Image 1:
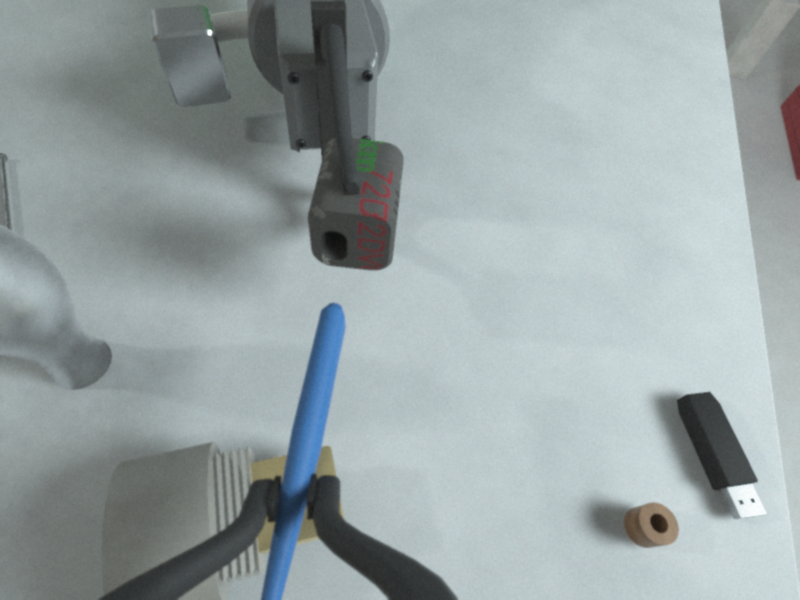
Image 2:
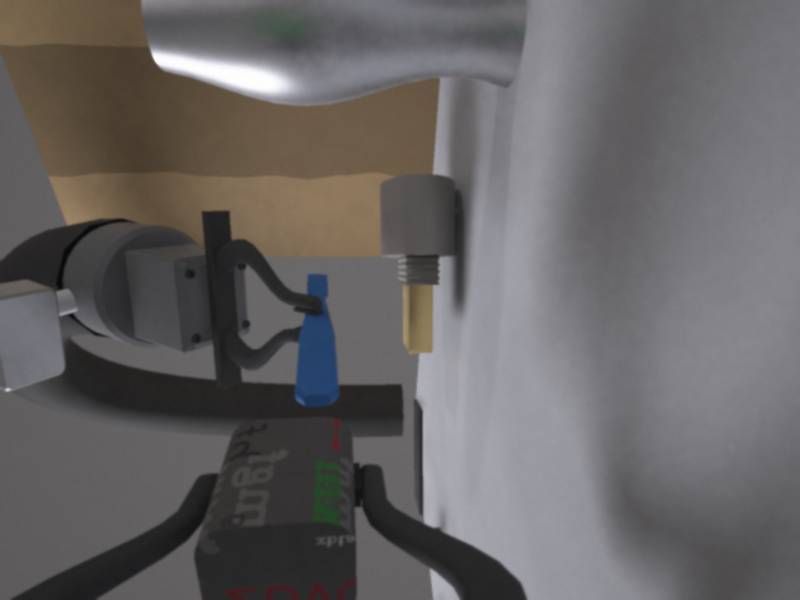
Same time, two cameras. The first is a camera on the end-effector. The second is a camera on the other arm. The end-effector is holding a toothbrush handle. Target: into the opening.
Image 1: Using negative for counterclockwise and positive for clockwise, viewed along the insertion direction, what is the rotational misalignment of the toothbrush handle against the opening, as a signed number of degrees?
-3°
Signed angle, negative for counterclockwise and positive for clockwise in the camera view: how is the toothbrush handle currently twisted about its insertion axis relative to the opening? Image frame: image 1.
-3°
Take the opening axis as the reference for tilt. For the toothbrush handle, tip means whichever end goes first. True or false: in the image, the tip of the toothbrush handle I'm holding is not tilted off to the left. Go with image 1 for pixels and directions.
True
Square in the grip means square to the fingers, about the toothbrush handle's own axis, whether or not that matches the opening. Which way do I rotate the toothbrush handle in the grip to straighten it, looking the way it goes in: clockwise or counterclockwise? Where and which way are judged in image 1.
clockwise
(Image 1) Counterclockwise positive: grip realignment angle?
-2°
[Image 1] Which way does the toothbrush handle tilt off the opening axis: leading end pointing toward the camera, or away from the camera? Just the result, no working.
Away
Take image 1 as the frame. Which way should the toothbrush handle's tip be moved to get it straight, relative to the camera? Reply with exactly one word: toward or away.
toward
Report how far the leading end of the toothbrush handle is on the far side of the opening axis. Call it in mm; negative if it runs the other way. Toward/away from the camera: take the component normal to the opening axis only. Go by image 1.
1.7
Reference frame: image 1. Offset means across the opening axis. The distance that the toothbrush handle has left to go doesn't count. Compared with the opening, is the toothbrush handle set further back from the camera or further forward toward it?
Further back
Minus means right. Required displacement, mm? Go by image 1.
4.8 mm
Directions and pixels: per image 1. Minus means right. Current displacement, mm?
-4.8 mm
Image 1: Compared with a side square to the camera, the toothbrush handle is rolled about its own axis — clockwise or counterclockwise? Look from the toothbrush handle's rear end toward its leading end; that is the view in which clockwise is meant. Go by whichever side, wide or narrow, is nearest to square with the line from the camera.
Counterclockwise
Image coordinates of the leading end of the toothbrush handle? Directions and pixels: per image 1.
(335, 310)
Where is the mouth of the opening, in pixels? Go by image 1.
(334, 246)
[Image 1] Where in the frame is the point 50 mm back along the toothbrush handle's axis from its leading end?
(304, 450)
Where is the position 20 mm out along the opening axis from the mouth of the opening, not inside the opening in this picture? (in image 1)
(325, 289)
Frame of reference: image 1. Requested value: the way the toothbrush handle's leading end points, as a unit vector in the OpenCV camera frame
[0.10, -0.80, 0.59]
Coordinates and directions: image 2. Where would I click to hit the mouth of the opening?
(303, 441)
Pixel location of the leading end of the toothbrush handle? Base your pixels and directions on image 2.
(317, 400)
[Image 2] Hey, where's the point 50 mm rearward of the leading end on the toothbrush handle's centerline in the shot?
(317, 333)
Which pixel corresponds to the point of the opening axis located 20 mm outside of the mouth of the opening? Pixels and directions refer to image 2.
(308, 401)
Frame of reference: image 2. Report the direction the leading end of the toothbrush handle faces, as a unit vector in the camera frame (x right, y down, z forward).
[0.15, 0.41, -0.90]
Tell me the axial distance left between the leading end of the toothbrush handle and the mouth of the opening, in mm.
26.9 mm
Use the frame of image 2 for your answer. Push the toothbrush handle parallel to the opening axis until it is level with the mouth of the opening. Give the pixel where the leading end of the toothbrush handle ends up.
(313, 453)
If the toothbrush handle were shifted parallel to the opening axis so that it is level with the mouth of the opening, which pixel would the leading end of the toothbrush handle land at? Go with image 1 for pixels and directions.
(346, 251)
